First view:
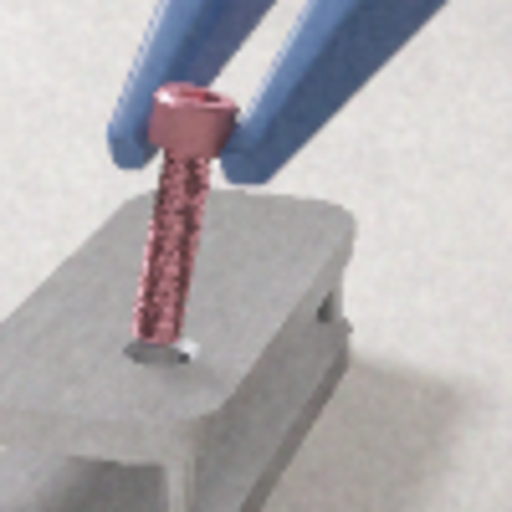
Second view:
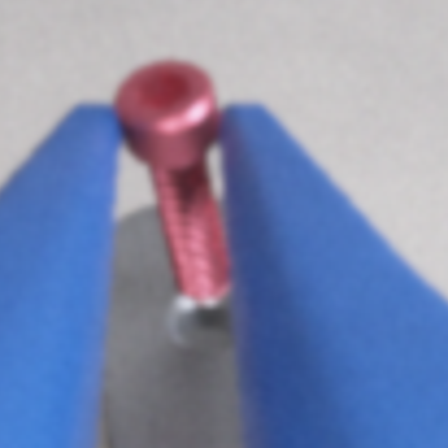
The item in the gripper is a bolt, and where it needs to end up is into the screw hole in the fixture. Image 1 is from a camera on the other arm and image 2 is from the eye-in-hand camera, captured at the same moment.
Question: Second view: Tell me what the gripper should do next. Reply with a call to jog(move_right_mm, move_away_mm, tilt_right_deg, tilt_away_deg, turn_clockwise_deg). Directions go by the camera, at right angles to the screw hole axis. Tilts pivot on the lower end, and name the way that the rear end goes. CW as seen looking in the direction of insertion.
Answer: jog(0.8, -3.5, 8, 7, 0)
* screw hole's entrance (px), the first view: x=161, y=350
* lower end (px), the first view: x=155, y=335
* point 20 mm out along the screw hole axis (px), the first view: x=159, y=227
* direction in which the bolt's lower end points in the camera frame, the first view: [-0.19, 0.92, 0.35]
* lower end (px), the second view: x=202, y=281
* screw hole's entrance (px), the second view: x=207, y=319
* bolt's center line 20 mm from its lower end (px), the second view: x=183, y=186
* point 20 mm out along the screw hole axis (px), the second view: x=210, y=213
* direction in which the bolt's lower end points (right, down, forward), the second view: [0.15, 0.69, 0.71]
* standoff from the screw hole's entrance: 4.1 mm
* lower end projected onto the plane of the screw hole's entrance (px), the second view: x=202, y=301
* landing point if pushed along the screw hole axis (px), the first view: x=155, y=360
